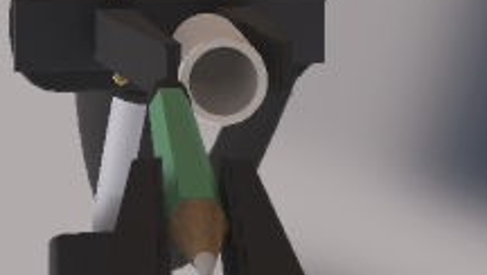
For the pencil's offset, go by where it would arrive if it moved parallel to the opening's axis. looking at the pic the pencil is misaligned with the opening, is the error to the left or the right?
to the left
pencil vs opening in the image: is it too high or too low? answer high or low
low
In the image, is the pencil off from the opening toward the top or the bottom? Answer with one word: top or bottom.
bottom
